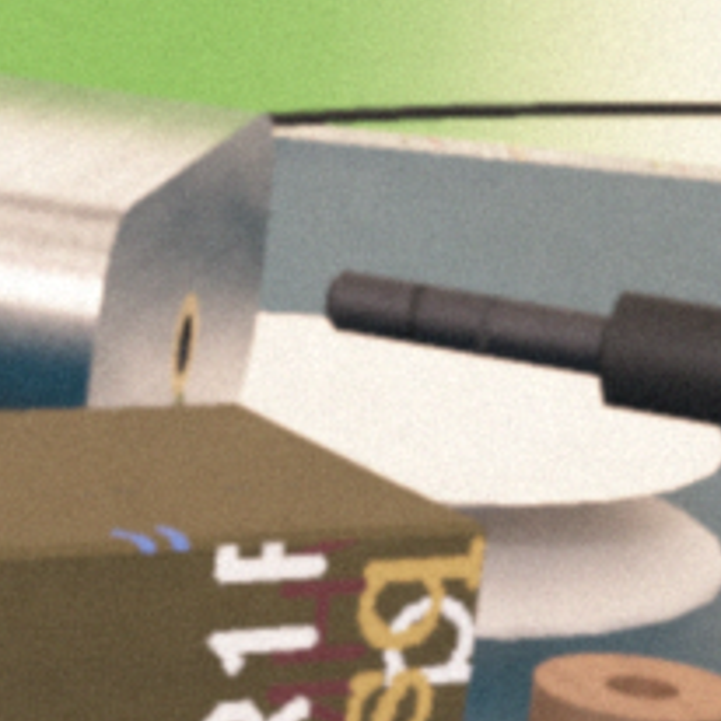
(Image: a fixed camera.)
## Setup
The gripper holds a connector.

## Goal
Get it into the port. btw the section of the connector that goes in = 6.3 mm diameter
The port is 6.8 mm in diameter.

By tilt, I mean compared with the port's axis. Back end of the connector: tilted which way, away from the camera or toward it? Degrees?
Toward the camera, 6.8°
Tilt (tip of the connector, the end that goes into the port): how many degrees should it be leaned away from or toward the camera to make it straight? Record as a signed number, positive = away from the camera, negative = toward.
-6.8°
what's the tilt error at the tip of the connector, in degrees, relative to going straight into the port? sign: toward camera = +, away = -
-6.8°
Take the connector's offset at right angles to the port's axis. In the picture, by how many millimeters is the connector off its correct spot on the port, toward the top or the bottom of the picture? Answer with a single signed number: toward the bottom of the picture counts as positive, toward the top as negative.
-7.0 mm
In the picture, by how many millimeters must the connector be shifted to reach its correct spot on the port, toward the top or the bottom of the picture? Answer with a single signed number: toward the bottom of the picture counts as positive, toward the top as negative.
+7.0 mm
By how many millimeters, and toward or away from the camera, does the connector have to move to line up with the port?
23.0 mm away from the camera.
